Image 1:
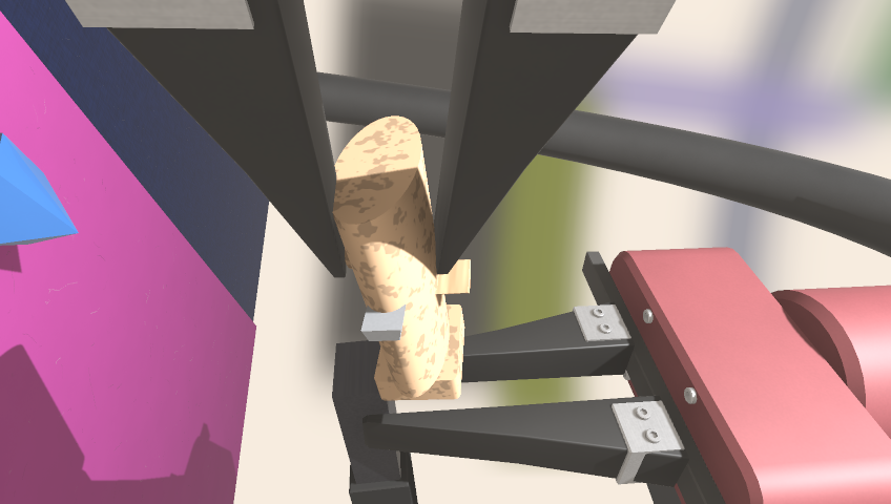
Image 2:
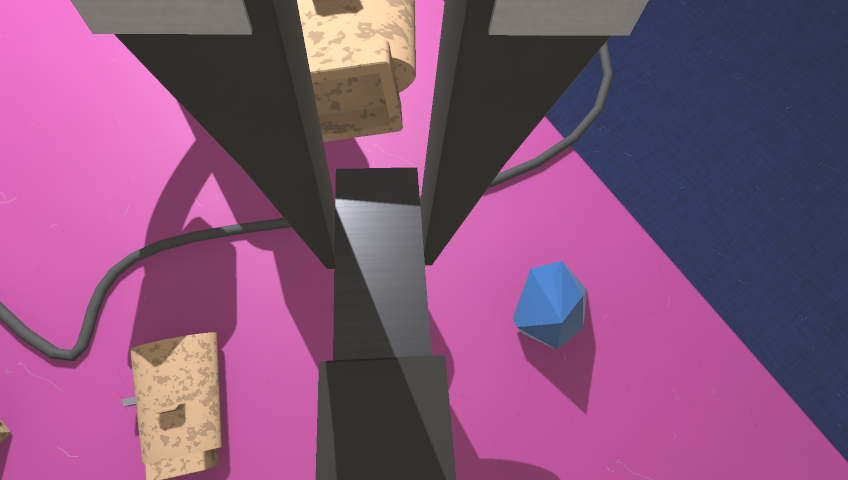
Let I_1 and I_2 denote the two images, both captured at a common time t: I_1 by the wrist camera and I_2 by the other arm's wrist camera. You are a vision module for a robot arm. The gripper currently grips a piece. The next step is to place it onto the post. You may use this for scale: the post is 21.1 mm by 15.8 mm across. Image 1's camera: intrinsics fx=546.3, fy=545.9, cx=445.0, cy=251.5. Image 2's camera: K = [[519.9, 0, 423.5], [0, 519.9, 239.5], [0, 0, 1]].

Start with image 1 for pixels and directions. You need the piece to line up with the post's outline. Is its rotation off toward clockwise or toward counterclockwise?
It's off toward clockwise.

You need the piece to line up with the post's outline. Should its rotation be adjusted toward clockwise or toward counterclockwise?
It should be adjusted toward counterclockwise.

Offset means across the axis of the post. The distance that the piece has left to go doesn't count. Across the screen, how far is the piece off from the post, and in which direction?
20 mm to the right

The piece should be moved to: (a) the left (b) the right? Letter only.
a

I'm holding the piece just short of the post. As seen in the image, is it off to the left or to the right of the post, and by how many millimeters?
To the right, 20 mm

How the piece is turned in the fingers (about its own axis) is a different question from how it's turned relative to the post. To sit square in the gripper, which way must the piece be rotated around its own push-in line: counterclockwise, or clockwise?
It must be rotated counterclockwise, by 10 degrees.

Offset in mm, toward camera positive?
10 mm

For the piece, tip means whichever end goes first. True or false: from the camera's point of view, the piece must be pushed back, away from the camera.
True

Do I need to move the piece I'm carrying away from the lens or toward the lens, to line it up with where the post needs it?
I need to move it away from the lens.

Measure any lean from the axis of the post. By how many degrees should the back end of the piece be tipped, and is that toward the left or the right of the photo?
5°, toward the right.
